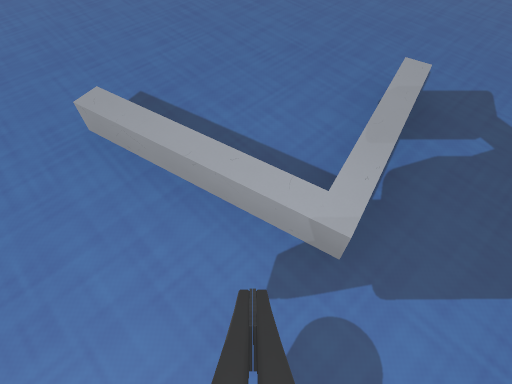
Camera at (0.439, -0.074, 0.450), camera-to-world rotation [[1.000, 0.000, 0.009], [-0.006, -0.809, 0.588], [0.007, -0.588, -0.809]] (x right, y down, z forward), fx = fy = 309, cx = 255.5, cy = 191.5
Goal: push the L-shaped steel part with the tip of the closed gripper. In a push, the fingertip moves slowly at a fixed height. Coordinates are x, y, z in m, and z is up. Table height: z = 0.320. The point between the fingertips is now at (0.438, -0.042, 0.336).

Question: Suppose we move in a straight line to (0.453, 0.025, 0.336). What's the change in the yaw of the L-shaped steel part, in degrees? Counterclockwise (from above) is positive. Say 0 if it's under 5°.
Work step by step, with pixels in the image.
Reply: The push goes from (252, 306) to (283, 165).
In the image, it goes mostly up.
The center of mass is at (285, 147). Projected to the push's height, it's at (286, 140).
The push's line passes through the center of mass.
Pushing up, through the center of mass, slides it with almost no turn.
Answer: 0
